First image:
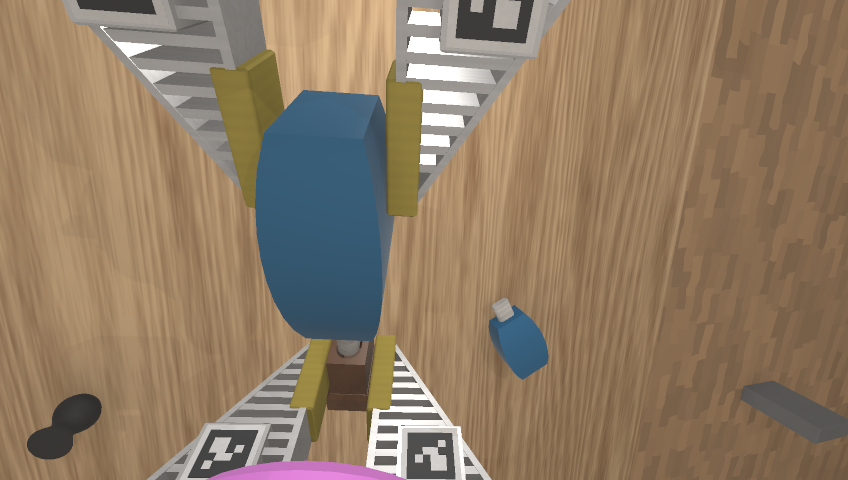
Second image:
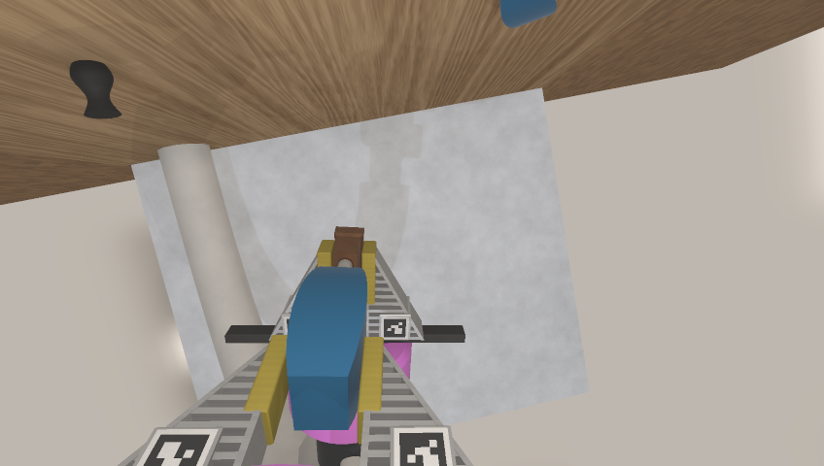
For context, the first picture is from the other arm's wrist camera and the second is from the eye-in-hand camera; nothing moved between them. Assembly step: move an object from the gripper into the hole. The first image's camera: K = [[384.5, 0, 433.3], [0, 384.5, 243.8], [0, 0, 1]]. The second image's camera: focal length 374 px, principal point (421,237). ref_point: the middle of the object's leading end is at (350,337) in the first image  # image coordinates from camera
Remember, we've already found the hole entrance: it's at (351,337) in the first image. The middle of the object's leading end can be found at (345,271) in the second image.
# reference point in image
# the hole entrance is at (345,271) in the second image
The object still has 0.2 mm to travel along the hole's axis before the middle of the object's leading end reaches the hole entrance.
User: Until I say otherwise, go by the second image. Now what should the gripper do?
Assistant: It's lined up and straight, so push it straight in.

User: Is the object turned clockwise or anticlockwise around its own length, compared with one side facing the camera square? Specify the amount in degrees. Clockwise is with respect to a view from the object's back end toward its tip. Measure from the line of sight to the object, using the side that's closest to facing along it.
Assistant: 9° anticlockwise
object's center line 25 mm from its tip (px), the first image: (345,281)
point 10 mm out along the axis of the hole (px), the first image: (349,317)
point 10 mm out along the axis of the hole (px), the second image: (343,283)
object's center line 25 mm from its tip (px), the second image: (338,304)
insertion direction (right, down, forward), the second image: [-0.07, -0.50, 0.86]
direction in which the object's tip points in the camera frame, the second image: [-0.07, -0.50, 0.87]
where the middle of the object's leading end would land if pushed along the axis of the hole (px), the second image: (345,271)
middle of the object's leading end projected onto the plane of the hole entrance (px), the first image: (351,337)

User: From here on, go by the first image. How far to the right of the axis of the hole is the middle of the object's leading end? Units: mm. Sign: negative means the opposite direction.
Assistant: 0.0

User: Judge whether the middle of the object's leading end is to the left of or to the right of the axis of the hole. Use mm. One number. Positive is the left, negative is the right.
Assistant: 0.0
